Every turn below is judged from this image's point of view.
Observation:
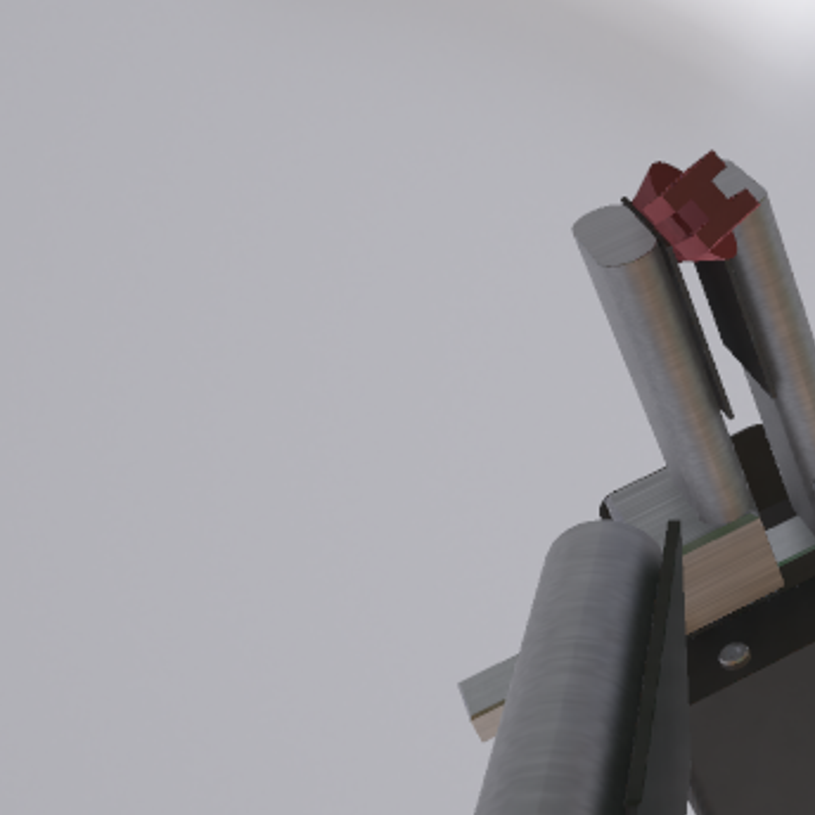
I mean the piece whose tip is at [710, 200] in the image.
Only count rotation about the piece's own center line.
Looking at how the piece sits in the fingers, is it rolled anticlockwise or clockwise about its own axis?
anticlockwise
